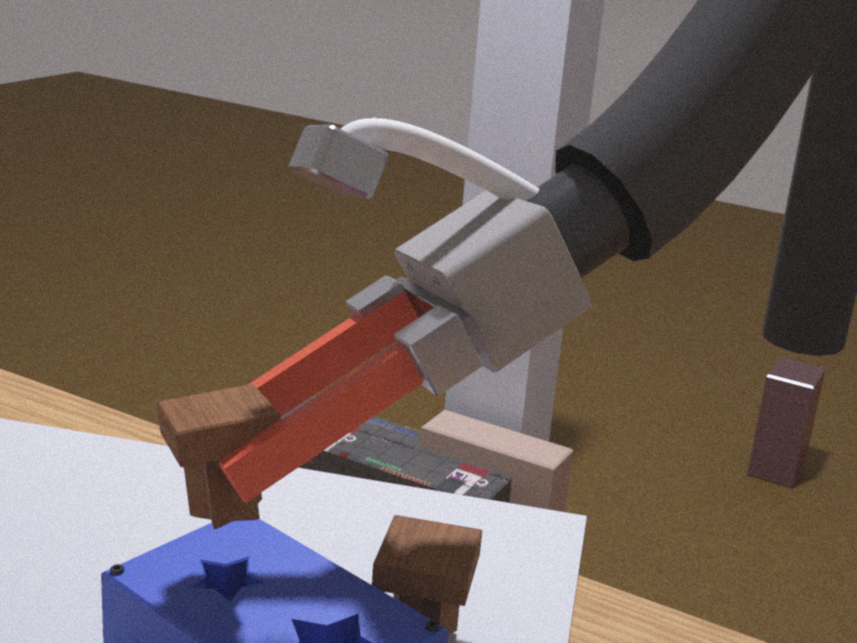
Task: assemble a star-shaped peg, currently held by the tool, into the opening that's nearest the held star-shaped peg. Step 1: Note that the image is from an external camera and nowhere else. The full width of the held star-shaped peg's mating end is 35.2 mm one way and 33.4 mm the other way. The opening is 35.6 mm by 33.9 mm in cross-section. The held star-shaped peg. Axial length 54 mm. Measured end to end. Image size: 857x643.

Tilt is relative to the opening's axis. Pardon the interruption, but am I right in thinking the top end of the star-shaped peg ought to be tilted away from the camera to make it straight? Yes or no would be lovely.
No

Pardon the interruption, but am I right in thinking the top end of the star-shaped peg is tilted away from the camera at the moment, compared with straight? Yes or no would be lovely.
Yes

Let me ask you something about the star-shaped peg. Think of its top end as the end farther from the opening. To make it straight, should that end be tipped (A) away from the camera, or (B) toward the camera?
B

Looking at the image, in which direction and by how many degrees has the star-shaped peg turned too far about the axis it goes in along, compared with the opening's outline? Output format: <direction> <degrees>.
clockwise 26

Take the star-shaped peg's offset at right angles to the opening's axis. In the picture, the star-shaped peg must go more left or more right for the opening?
More left

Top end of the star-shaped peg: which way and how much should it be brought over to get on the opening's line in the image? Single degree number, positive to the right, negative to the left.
7°
